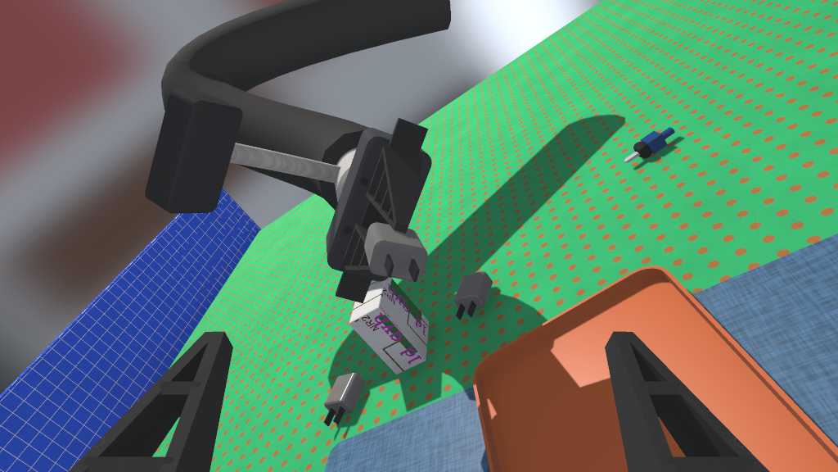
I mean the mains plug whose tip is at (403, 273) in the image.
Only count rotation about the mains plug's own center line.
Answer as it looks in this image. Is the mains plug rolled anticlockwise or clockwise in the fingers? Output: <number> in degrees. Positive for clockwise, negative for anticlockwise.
-6
